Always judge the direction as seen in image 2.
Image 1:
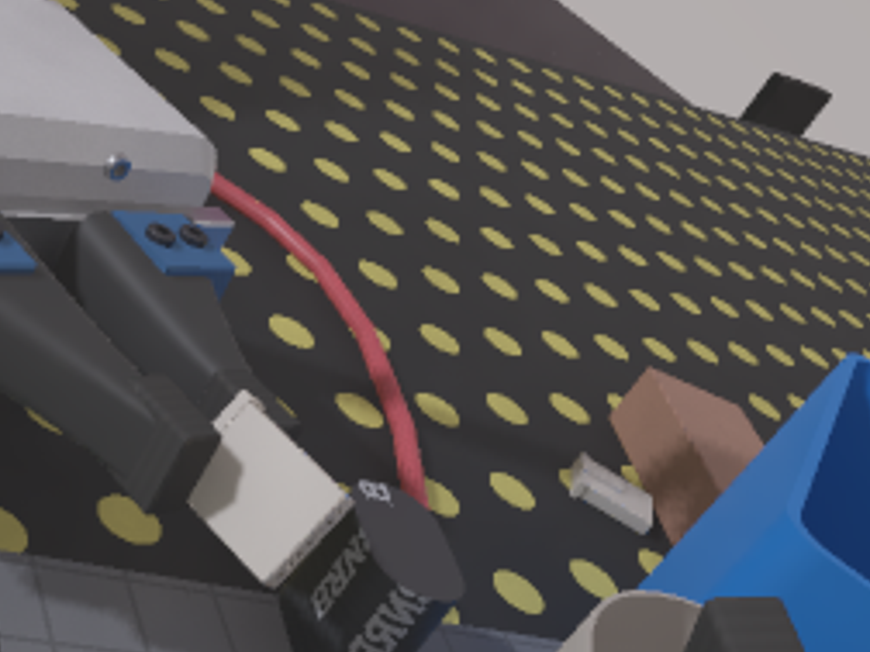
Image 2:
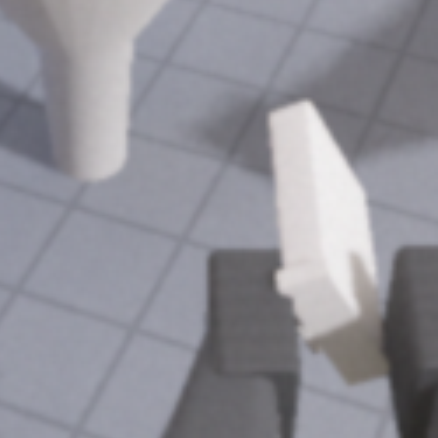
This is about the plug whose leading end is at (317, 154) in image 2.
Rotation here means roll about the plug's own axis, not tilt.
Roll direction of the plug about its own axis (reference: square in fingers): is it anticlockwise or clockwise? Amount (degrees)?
anticlockwise, 26°

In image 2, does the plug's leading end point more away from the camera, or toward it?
away

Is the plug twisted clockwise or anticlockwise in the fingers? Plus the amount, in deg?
anticlockwise, 26°
